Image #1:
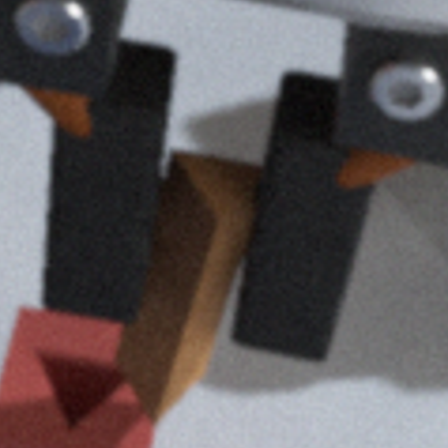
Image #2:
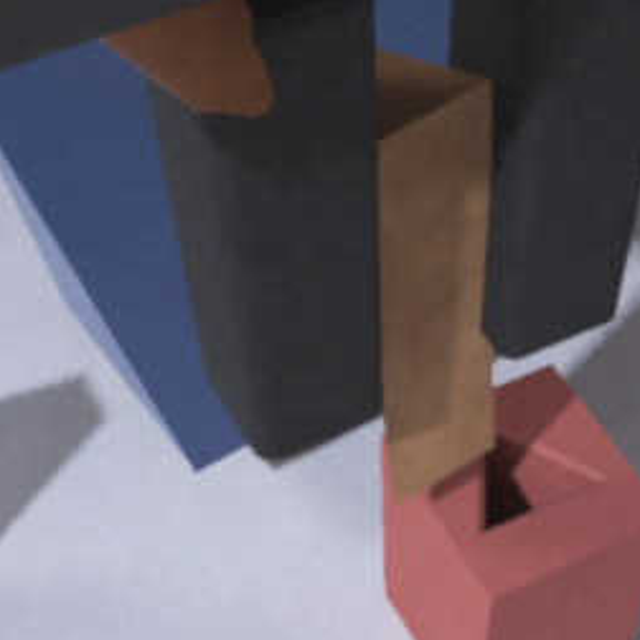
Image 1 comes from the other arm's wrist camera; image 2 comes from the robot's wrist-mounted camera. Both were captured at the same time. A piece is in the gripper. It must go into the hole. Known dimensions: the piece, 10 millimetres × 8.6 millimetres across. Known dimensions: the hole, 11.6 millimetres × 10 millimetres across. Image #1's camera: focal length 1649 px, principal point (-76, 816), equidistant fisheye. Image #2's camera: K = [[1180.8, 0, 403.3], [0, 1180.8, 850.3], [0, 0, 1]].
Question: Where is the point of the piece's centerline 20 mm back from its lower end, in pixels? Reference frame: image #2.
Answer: (408, 260)
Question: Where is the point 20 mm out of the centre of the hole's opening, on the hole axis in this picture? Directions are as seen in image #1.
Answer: (93, 259)
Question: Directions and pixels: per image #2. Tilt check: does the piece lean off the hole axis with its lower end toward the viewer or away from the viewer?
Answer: away
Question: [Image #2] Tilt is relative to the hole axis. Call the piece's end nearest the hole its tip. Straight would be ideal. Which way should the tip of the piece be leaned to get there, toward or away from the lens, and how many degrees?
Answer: Toward the lens, 2.8°
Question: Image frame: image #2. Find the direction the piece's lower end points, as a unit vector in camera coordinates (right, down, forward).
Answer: [0.08, 0.35, 0.93]
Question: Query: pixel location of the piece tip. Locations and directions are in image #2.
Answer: (425, 454)
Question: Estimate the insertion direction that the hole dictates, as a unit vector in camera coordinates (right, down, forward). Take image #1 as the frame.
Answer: [0.01, 0.42, 0.91]
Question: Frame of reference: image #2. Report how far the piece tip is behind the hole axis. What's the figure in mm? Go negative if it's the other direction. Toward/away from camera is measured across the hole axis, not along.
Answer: -3
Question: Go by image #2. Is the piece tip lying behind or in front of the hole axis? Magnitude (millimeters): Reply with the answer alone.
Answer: 3 mm in front
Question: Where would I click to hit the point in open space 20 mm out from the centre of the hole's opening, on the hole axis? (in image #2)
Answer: (548, 287)
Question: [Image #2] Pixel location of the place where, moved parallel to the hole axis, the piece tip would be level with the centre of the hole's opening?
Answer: (424, 491)
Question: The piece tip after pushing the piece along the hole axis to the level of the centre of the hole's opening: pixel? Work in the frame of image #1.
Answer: (152, 413)
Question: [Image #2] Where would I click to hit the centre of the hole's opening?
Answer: (523, 475)
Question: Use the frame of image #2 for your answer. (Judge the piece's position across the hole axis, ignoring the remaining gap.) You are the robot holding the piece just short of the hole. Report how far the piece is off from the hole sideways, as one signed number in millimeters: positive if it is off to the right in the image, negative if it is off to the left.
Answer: -9 mm
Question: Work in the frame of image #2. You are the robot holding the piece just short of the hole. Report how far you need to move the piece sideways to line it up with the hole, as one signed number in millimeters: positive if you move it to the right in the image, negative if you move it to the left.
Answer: +9 mm
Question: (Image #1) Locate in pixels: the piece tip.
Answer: (157, 387)
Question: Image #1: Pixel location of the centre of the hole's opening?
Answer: (80, 382)
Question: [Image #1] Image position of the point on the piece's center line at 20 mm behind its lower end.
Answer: (195, 263)
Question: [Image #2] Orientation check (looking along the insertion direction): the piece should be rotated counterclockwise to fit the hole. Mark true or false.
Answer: False
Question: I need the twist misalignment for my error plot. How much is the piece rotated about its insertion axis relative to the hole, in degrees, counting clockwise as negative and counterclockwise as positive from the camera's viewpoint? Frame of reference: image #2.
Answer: 5.4°
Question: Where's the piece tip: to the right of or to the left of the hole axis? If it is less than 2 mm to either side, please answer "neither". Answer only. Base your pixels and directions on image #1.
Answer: right
